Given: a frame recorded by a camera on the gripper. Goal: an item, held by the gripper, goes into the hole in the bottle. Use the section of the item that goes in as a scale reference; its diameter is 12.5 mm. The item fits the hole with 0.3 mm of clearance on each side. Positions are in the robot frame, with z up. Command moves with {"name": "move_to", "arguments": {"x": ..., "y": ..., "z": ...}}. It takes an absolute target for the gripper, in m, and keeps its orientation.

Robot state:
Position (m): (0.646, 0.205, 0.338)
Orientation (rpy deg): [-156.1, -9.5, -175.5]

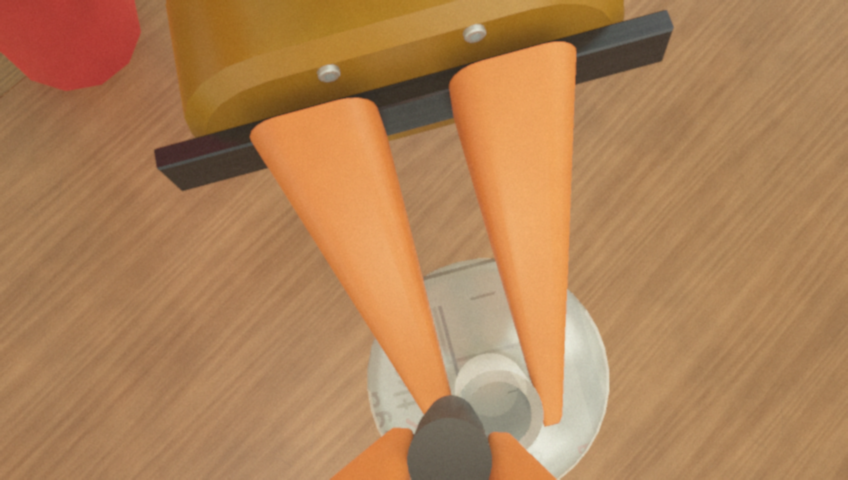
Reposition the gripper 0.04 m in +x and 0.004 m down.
{"name": "move_to", "arguments": {"x": 0.686, "y": 0.205, "z": 0.334}}
